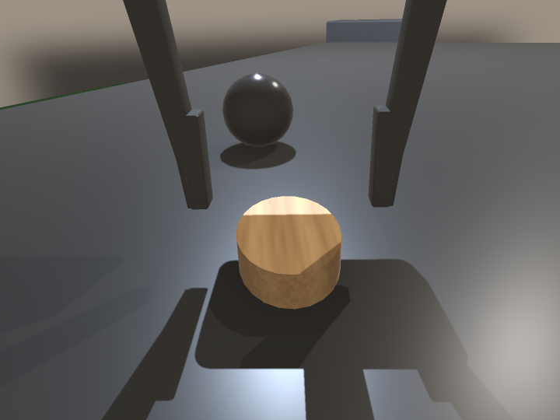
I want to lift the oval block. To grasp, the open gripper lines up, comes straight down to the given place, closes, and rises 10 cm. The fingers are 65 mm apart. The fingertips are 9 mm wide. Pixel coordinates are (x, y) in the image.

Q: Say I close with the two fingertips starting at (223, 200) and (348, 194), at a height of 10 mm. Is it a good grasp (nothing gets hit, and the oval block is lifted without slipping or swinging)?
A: No
